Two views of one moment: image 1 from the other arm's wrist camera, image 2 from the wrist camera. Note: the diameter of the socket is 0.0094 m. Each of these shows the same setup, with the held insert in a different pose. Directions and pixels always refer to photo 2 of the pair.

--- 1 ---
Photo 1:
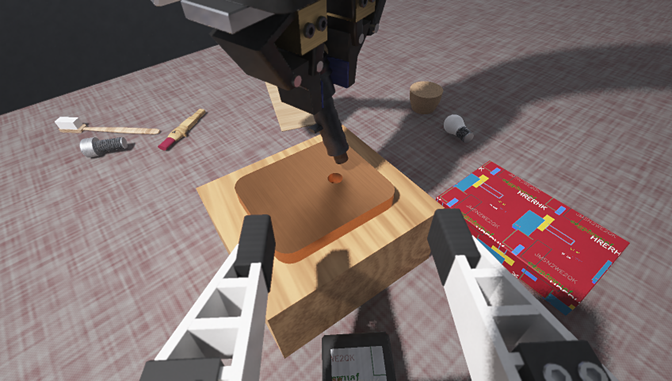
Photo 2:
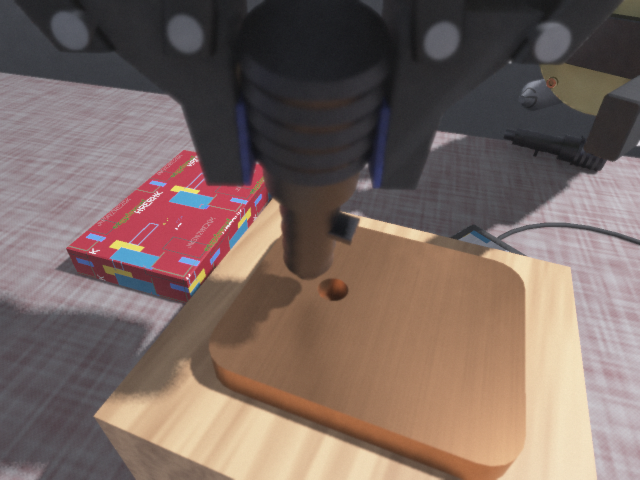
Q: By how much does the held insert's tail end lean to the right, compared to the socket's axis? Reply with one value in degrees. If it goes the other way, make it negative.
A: 1

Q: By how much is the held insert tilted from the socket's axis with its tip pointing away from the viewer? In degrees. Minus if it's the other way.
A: 19

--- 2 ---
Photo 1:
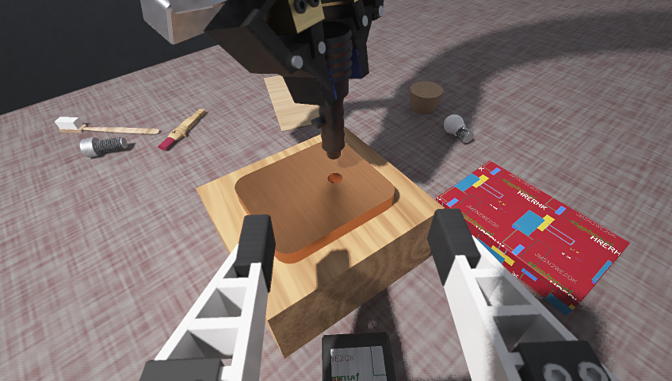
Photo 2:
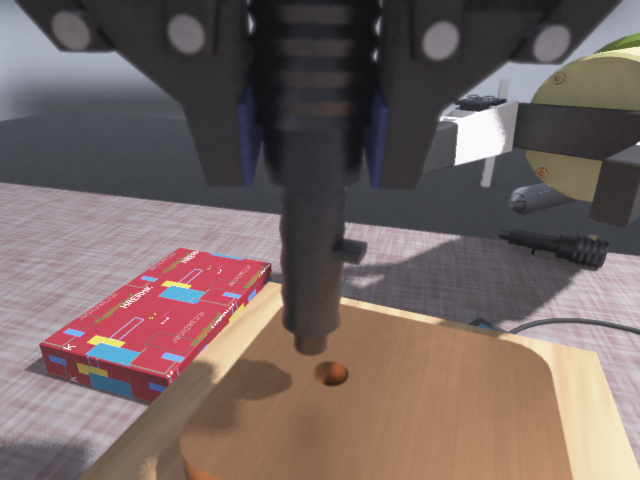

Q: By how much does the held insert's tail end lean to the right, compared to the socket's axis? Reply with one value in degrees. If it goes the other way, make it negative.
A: 0

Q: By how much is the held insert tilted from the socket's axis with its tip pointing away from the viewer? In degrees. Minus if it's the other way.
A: 1

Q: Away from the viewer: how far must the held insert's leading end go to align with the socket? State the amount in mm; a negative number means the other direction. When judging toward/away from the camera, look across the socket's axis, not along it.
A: 4.5

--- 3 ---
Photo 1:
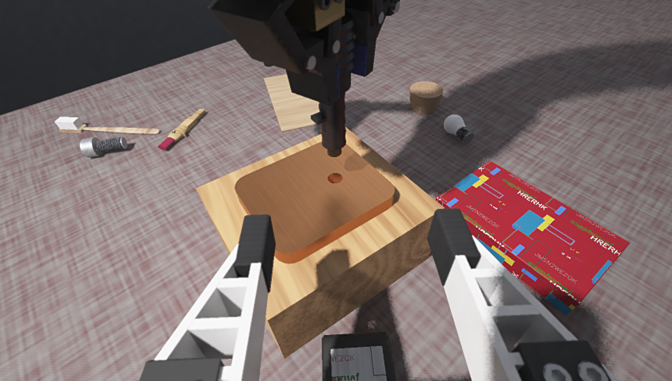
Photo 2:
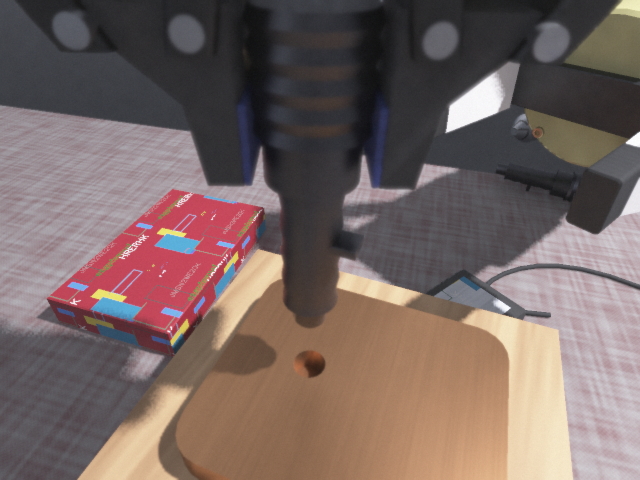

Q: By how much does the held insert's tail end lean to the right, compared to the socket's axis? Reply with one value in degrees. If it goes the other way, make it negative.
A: 0

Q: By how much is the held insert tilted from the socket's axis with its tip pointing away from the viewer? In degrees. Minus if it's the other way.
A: 0

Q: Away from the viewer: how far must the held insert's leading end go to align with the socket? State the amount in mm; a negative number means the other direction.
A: -0.2

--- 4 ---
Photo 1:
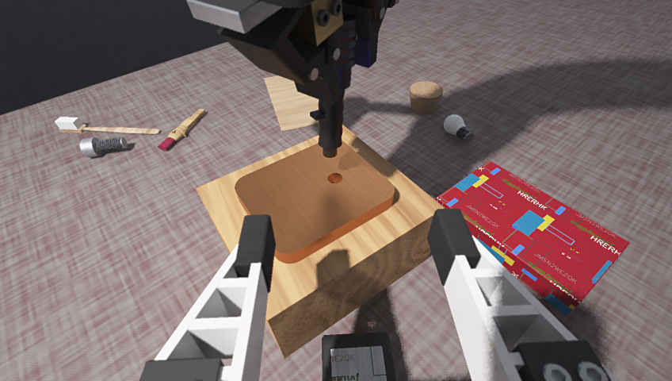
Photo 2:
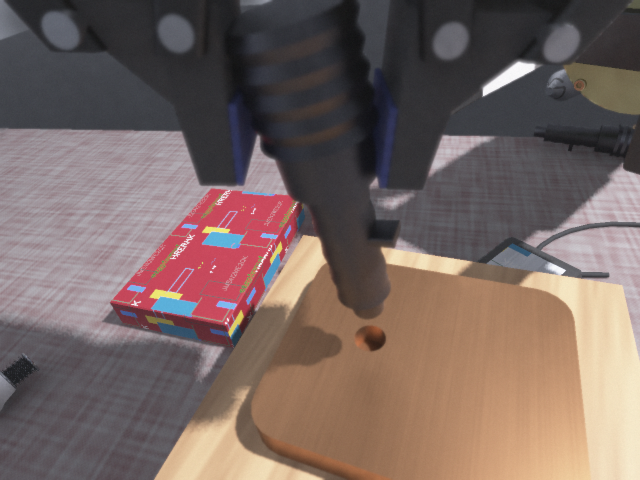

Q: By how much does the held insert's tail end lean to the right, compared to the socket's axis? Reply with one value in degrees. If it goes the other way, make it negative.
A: -8

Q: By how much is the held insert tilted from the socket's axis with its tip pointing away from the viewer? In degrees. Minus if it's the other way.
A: 2

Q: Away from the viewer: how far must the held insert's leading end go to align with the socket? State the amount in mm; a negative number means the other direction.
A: 3.3
